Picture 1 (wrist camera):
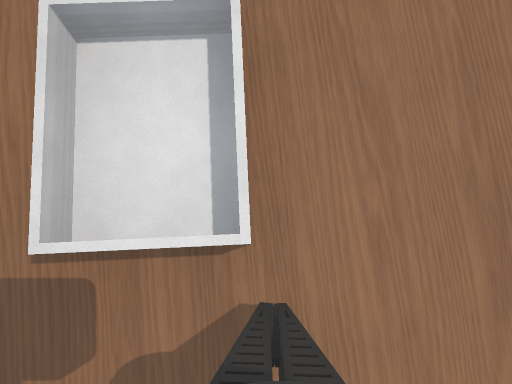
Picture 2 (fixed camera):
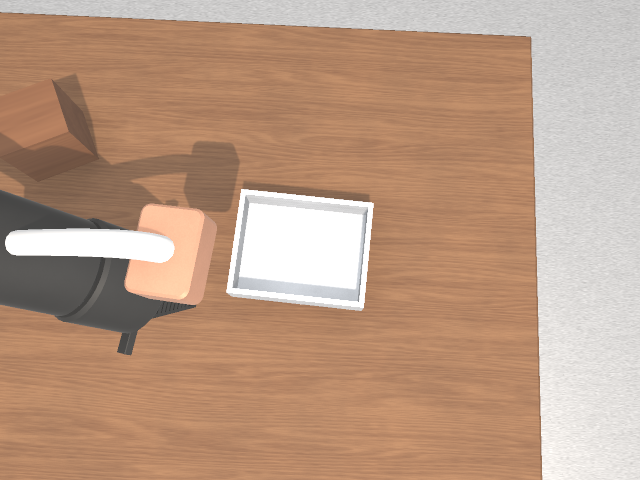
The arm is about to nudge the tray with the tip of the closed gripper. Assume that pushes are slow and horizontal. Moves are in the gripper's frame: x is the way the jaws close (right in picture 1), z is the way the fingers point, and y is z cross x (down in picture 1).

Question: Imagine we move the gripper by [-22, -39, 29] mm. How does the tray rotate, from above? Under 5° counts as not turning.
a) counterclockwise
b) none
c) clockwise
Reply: a

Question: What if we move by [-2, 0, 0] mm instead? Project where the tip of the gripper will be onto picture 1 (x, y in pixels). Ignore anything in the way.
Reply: [267, 307]

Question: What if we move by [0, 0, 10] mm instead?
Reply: [272, 290]

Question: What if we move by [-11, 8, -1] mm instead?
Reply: [244, 322]
